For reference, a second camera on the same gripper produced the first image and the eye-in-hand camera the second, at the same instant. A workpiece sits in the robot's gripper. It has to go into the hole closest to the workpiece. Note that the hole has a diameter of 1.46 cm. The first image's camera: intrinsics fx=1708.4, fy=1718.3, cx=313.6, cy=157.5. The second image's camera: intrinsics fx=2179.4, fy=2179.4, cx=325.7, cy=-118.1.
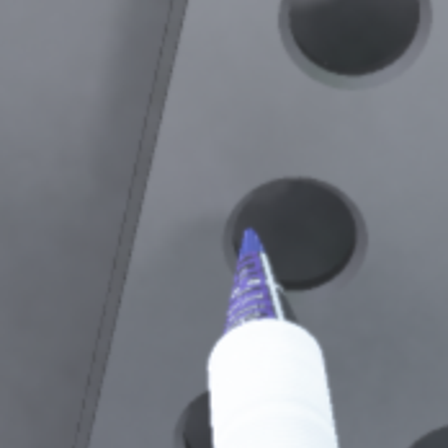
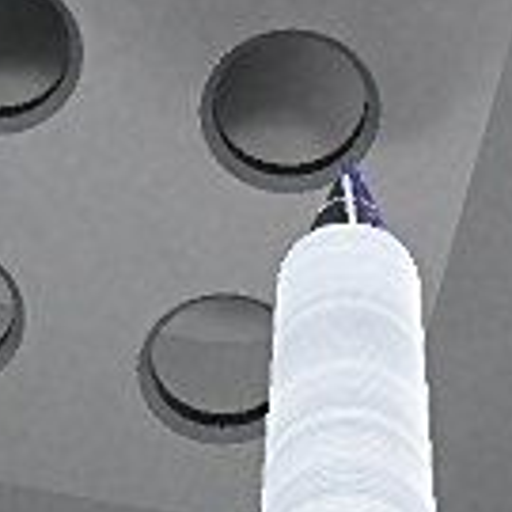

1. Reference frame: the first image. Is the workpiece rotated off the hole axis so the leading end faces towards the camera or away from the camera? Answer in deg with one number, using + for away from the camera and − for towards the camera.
-3.8
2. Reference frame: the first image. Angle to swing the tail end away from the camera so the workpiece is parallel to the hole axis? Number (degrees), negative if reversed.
-3.8
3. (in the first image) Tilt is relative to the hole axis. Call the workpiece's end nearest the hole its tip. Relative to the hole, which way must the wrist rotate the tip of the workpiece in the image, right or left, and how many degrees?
Right, 2.8 degrees
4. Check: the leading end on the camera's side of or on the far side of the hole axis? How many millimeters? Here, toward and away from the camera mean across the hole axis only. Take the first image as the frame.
camera's side, 4 mm
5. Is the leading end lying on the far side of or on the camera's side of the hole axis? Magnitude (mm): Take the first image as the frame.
camera's side, 4 mm
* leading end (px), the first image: (250, 233)
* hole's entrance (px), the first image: (295, 242)
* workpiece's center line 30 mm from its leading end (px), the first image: (269, 394)
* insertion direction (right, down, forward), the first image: [-0.05, -0.43, 0.90]
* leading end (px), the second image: (348, 164)
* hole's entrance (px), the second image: (290, 112)
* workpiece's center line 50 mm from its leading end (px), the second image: (347, 443)
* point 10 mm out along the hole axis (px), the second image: (292, 160)
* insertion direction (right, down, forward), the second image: [-0.04, -0.33, 0.94]
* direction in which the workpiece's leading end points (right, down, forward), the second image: [0.01, -0.27, 0.96]
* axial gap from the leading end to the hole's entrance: 4 mm
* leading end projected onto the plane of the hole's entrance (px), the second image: (346, 145)
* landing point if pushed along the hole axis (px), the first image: (249, 216)
